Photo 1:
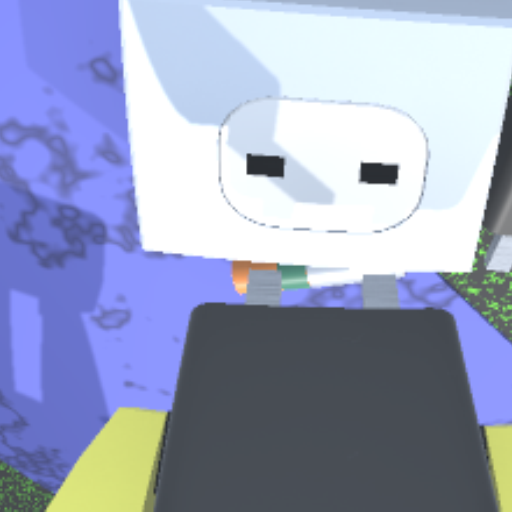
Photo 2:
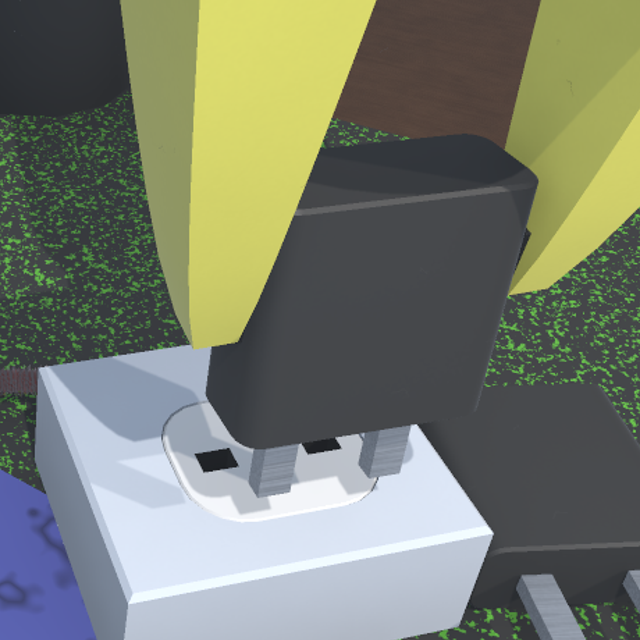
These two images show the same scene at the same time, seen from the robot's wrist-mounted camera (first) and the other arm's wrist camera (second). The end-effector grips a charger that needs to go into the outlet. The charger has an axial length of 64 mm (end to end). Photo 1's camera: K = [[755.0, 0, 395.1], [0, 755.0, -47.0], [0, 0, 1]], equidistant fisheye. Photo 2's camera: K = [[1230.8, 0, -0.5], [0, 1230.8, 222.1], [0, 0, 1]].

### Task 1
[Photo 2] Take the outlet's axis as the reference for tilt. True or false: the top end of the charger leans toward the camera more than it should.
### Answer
False
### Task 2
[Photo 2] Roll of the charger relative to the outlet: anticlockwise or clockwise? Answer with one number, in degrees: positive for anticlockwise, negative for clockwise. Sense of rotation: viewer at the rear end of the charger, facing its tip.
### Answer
1.2
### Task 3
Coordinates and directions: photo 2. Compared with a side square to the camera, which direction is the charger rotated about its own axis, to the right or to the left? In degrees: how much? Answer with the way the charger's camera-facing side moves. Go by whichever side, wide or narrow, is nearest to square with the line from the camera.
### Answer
Right, 34.6°
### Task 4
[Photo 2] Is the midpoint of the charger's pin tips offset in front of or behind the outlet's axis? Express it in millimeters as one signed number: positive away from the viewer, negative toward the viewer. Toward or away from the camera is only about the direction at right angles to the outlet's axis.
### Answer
-14.9
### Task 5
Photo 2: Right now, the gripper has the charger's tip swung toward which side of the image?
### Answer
Right
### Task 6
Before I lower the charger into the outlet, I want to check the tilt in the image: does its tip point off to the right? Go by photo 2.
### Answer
Yes
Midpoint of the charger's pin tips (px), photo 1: [322, 278]
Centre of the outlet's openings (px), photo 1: [322, 170]
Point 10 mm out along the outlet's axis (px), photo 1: [320, 203]
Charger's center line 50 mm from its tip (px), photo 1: [325, 488]
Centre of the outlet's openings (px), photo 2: [268, 451]
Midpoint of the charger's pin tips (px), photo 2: [324, 480]
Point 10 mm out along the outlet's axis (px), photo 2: [275, 415]
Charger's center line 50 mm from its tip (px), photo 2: [371, 245]
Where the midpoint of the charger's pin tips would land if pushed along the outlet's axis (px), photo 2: [314, 521]
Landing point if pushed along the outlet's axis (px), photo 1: [323, 239]
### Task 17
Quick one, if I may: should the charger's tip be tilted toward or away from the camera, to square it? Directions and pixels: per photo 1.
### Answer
Toward
